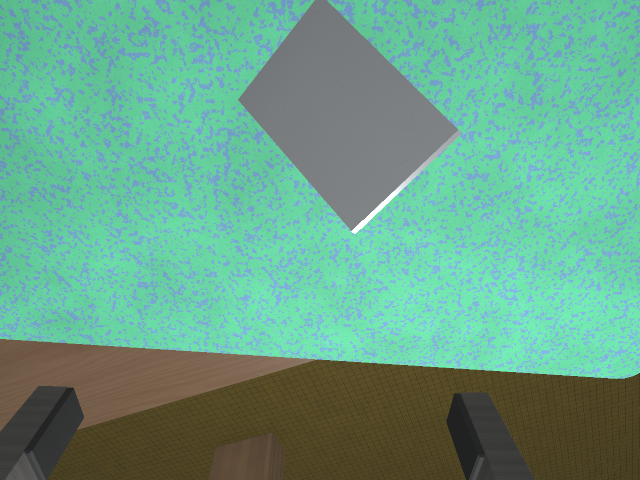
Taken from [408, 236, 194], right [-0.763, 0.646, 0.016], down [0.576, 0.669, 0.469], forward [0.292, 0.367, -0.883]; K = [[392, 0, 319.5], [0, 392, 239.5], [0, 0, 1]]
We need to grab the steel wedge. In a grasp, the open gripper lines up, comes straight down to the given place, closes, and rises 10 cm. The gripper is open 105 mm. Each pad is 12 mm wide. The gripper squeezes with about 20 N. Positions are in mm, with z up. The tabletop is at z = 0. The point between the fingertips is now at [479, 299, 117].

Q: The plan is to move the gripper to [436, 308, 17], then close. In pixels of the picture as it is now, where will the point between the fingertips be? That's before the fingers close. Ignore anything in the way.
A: [365, 201]

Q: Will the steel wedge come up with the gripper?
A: No.

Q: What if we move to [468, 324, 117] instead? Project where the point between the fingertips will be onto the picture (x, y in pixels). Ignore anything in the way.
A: [351, 431]

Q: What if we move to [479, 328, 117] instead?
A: [331, 452]

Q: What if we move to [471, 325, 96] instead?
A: [342, 382]

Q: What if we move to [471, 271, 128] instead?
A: [204, 364]
